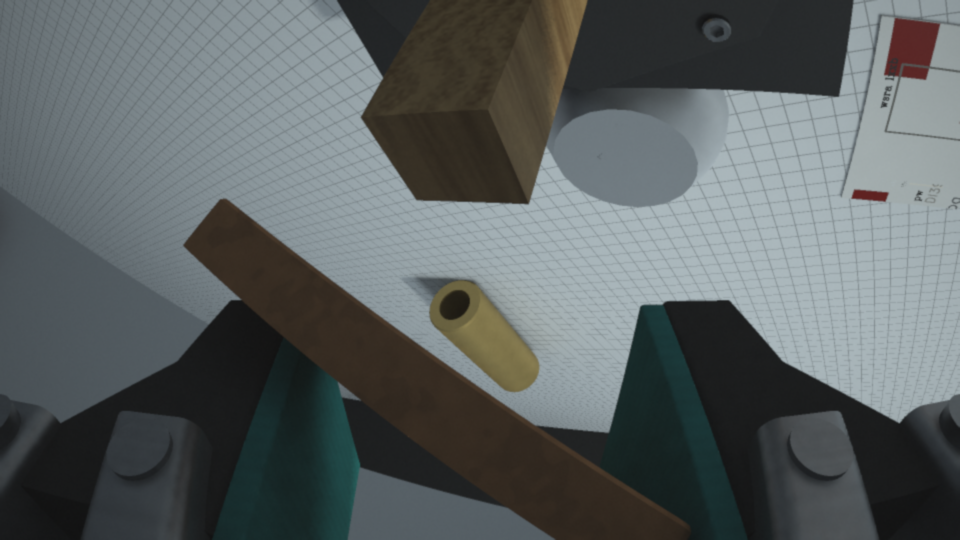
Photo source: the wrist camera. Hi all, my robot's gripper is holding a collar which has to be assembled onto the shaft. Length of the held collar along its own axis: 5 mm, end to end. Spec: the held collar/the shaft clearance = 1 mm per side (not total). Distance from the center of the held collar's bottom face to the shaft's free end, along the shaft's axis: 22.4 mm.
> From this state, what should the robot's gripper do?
Tilt the collar's tail end 17° to the right and 12° toward the viewer, pivoting on its leading end. Turn it 19° anticlockwise, as seen from its tail end. Shift the collar 9 mm to the left and 3 mm toward the viewer. Then guide it straight on.
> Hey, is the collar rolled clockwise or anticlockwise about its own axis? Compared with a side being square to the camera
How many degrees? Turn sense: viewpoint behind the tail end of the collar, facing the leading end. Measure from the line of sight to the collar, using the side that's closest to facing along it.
anticlockwise, 10°
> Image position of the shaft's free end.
[446, 161]
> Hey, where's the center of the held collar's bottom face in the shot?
[457, 391]
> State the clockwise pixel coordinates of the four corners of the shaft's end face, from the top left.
[360, 117], [487, 109], [528, 204], [416, 200]
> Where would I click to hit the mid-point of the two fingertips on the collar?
[480, 397]
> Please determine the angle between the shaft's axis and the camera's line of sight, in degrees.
55°
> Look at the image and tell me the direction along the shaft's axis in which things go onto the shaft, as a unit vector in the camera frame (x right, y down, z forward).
[0.28, -0.86, 0.43]
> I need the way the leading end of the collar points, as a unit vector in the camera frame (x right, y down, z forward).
[0.58, -0.78, 0.25]
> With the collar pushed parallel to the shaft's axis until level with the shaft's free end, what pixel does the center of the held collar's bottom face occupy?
[516, 203]
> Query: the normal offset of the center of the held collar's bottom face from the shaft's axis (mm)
9 mm
